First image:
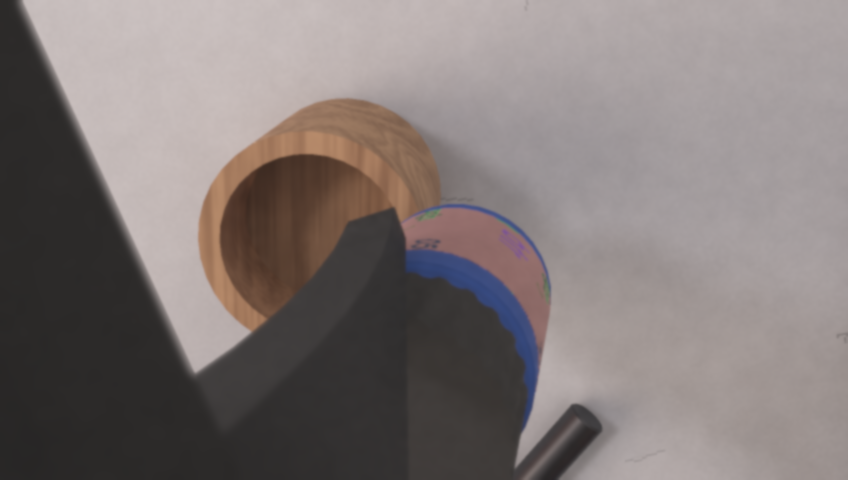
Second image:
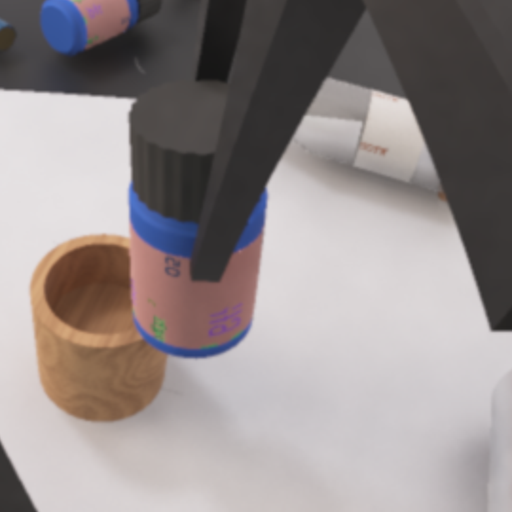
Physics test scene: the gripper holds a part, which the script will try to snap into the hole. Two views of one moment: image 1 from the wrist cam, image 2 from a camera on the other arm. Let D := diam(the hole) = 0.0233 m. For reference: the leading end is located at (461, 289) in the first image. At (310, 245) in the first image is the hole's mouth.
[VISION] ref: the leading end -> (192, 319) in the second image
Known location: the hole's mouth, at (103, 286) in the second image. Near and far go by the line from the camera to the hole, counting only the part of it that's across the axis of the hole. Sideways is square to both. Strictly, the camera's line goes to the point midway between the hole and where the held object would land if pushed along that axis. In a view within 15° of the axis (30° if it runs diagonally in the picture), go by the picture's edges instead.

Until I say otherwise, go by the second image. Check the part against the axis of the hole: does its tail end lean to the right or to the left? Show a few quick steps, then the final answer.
Leading end at (192, 319)
30 mm back along its center line: (198, 189)
If it were straight, that would be at (213, 200)
The difference has a component of 15.0 px to the left
At about 6.45 px/mm, that's 15.0 / 6.45 = 2.3 mm
Its tail end leans asin(2.3 / 30) = 4° that way, so its leading end points to the right
Final answer: left

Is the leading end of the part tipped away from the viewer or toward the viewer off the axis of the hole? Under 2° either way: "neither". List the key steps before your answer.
Leading end at (192, 319)
30 mm back along its center line: (198, 189)
If it were straight, that would be at (213, 200)
The difference has a component of 10.7 px away from the viewer
At about 4.39 px/mm, that's 10.7 / 4.39 = 2.4 mm
Its tail end leans asin(2.4 / 30) = 5° that way, so its leading end points toward the viewer
Final answer: toward

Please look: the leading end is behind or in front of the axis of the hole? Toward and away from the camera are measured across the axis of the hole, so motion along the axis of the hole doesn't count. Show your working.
The second image: leading end at (192, 319), hole at (103, 286)
The first image: leading end at (461, 289), hole at (310, 245)
Let g be the gap along the axis, d the offset away from the second image's camera, and s the offset to the right in the second image
s ≈ 17.5 mm
In the second image it looks -5.8 mm out along the axis: 0.64 g + 0.77 d - 0.08 s = -5.8
In the first image it looks -5.8 mm out along the axis: 0.35 g - 0.63 d - 0.7 s = -5.8
Solving: g = 3.3 mm, d = -8.4 mm
Final answer: in front

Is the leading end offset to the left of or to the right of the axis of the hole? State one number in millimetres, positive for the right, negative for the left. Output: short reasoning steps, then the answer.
Leading end at (192, 319), hole at (103, 286)
Gap along the axis ≈ 3.2 mm
Pushed straight in, it lands at (191, 329)
Its miss has a component of 91.8 px to the right
Scale that way ≈ 5.23 px/mm
Offset = 91.8 / 5.23 = 17.6 mm
Final answer: 17.6
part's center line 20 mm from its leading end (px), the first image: (433, 342)
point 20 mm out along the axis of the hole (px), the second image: (104, 213)
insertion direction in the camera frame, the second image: [-0.01, 0.71, 0.70]
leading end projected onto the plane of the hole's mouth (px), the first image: (462, 281)

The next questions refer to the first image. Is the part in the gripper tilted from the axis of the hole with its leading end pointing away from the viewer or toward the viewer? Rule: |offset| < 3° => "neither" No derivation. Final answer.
neither
